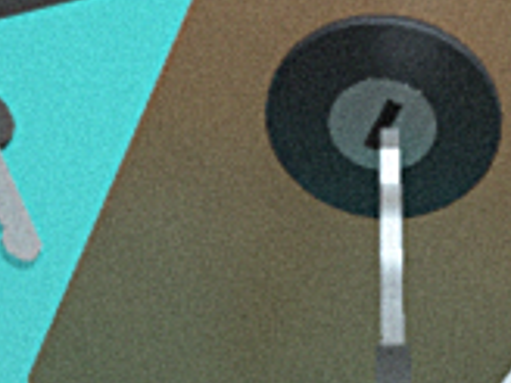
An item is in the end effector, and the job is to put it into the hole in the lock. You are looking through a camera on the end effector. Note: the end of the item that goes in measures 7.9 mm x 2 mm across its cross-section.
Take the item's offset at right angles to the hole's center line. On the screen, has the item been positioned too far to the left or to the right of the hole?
It has been positioned too far to the right.

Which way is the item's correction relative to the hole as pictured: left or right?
Left

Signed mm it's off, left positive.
-1.1 mm

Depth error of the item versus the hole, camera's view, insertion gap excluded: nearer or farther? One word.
nearer

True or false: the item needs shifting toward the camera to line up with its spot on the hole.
False

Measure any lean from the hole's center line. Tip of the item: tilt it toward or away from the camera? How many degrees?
Away, 7°

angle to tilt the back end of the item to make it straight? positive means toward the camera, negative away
+7°

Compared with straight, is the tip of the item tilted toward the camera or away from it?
The tip is tilted 7° toward the camera.

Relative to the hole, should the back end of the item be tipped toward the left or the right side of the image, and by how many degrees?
Toward the left side, 6 degrees

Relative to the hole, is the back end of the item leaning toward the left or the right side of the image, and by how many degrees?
Toward the right side, 6 degrees

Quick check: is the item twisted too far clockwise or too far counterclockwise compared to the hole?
counterclockwise

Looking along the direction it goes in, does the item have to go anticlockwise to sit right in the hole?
No
